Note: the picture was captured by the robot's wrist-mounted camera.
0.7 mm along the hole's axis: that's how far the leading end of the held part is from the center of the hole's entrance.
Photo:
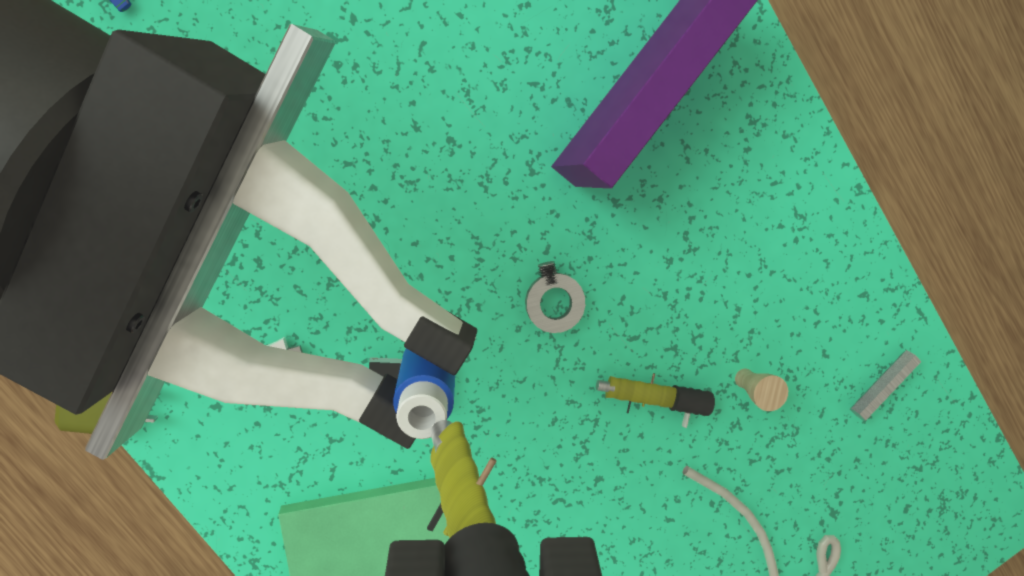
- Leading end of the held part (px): [443, 430]
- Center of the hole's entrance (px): [421, 417]
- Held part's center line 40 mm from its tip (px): [473, 537]
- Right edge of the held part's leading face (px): [455, 430]
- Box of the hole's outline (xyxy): [407, 405, 435, 429]
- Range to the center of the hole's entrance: 17.8 cm
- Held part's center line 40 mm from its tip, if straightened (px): [434, 539]
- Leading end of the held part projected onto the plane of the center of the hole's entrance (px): [443, 429]
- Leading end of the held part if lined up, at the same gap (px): [421, 419]
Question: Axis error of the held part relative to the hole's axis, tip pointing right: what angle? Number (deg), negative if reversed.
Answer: -10
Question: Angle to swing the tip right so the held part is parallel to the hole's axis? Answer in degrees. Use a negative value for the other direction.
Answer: 10
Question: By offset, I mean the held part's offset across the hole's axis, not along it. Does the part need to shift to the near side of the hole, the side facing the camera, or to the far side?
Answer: near
